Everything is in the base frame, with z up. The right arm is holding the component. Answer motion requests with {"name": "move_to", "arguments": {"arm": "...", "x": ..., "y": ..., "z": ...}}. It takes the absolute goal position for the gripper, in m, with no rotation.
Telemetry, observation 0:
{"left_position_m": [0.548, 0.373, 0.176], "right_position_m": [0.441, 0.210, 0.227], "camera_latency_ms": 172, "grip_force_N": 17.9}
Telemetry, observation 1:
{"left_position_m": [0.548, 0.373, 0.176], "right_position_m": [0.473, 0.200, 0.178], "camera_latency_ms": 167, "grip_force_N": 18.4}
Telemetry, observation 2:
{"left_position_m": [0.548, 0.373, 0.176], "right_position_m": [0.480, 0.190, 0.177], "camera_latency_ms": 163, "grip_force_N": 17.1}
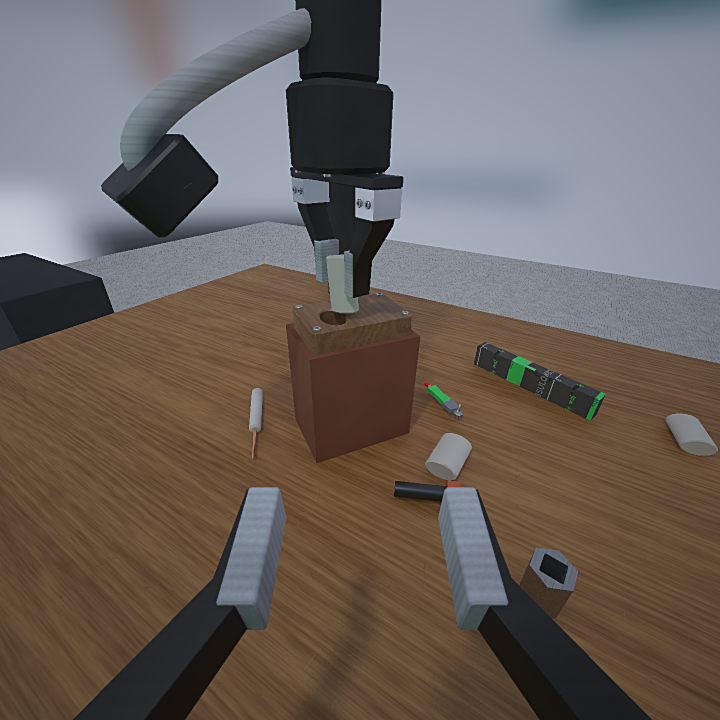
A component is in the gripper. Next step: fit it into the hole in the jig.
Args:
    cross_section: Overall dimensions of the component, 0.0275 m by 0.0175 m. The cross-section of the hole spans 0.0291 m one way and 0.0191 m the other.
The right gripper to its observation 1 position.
{"name": "move_to", "arguments": {"arm": "right", "x": 0.473, "y": 0.200, "z": 0.178}}
